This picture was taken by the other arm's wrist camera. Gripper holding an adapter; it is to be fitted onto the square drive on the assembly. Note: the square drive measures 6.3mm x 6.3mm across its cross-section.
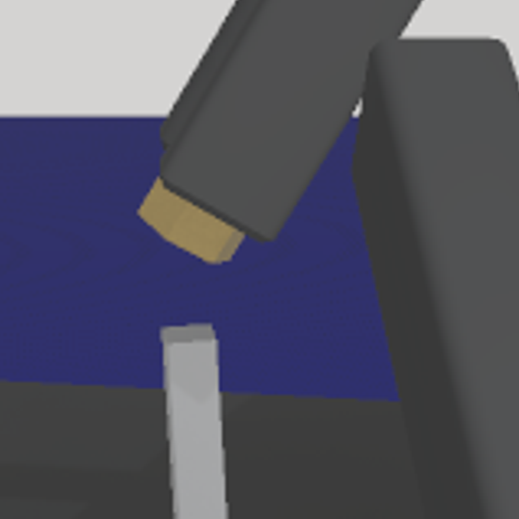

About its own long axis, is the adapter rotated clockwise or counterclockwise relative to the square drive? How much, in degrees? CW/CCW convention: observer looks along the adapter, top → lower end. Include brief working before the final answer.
Across its lower end, its midline runs from [145, 213] to [220, 263]
Matched to the square drive, that would run from [142, 216] to [222, 259]
So it's rolled about 28° clockwise
Final answer: clockwise, 28 degrees
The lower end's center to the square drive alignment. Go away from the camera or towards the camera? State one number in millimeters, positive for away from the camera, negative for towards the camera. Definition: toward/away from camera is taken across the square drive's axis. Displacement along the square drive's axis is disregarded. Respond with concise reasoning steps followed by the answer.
Lower end at [182, 238], square drive at [188, 333]
Gap along the axis ≈ 12.6 mm
Pushed straight on, it lands at [188, 333]
Its miss has a component of 0.1 px towards the camera
Scale that way ≈ 2.61 px/mm
Offset = 0.1 / 2.61 = 0.0 mm
Final answer: 0.0
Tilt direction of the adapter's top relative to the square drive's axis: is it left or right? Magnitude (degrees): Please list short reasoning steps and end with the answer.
Lower end at [182, 238]
10 mm back along its center line: [223, 170]
If it were straight, that would be at [177, 160]
The difference has a component of 45.5 px right
At about 8.14 px/mm, that's 45.5 / 8.14 = 5.6 mm
Its top leans asin(5.6 / 10) = 34° that way, so its lower end points left
Final answer: right, 34 degrees
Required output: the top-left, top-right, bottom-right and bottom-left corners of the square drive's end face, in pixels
[161, 327], [210, 323], [216, 339], [165, 344]
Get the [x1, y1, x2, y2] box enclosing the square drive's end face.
[161, 323, 216, 344]
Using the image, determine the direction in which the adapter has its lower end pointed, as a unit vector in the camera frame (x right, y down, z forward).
[-0.49, 0.85, 0.21]
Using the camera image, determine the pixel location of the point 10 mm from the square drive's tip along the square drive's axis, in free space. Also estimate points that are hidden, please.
[183, 258]
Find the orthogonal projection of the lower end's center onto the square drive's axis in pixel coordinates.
[182, 238]
